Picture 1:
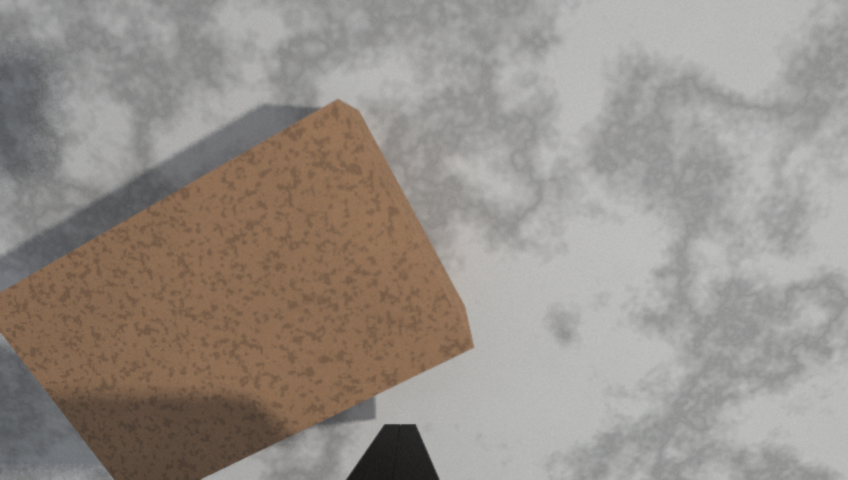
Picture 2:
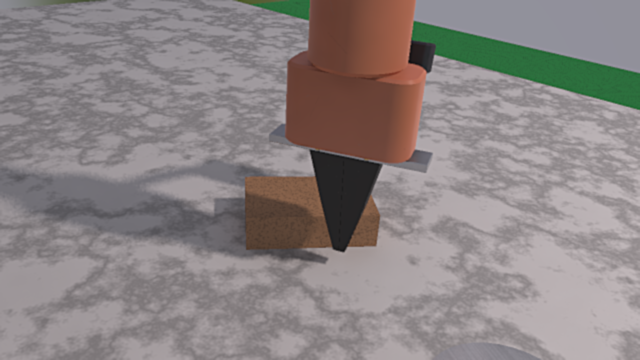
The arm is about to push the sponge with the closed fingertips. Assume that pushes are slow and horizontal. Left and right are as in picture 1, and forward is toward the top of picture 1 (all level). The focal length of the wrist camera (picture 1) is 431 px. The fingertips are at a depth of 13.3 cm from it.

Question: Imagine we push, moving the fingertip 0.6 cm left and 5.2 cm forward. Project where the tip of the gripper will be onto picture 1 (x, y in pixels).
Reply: (377, 270)

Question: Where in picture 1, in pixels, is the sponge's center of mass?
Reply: (250, 305)

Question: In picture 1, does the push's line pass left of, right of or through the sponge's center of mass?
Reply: Right of it

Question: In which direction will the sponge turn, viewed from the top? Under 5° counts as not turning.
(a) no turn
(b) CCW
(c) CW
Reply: b

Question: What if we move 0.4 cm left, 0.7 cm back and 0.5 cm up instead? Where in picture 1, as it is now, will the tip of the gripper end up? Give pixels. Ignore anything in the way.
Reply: (387, 465)

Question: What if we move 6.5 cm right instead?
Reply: (613, 435)
